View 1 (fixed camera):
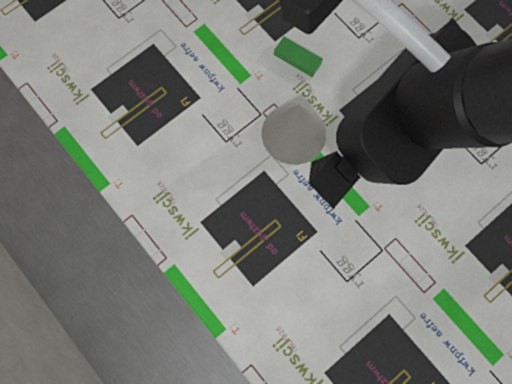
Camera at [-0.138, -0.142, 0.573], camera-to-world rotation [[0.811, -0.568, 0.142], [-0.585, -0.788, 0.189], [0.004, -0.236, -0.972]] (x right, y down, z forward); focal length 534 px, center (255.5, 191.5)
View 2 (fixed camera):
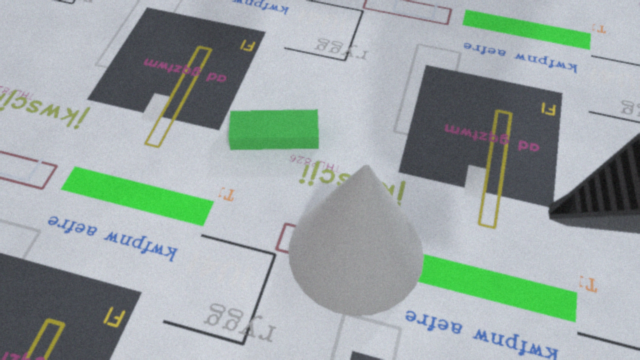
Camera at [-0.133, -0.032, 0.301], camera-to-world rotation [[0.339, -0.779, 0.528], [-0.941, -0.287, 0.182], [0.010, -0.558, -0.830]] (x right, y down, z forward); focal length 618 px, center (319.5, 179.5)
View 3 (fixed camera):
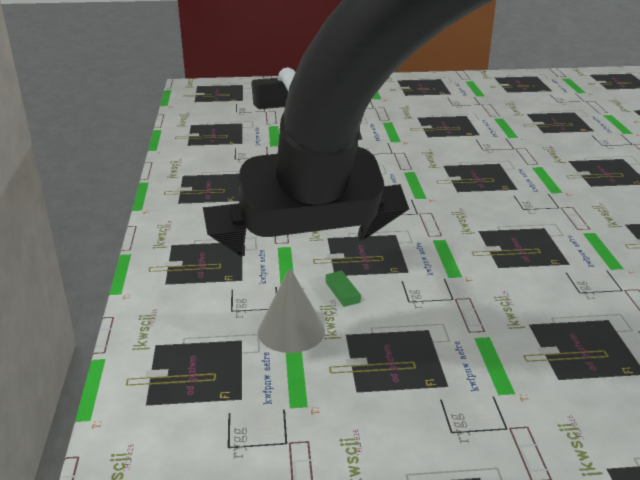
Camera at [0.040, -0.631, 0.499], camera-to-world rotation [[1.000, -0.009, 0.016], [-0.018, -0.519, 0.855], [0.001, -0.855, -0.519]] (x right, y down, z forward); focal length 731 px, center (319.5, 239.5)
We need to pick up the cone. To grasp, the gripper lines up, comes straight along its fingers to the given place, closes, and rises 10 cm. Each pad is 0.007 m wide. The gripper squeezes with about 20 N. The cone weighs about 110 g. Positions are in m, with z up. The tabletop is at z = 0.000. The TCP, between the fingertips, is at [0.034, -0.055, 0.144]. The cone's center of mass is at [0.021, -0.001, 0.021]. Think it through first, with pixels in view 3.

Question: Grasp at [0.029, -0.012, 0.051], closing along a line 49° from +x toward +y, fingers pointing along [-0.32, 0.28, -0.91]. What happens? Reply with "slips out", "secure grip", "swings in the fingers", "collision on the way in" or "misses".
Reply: Open fingertips: [262, 323] and [331, 276]
Their height above the table: 0.051 m
Way in: clear.
The fingers overlap it by 0.004 m from their tips.
They meet a corner or a slope.
That's too steep for friction to hold.
Answer: slips out
